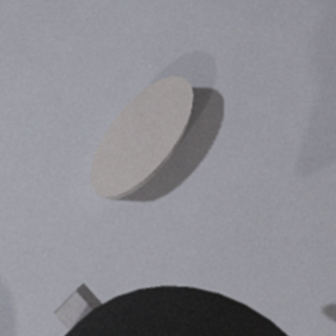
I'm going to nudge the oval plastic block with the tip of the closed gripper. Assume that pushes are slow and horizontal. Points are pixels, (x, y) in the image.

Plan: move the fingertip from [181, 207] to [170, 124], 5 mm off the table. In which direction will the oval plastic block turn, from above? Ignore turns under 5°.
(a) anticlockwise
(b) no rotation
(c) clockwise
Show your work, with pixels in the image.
In the image, it goes mostly up.
The center of mass is at [143, 138].
The push's line passes right of the center of mass.
Pushing up, right of the center of mass, turns it counterclockwise.
Answer: a
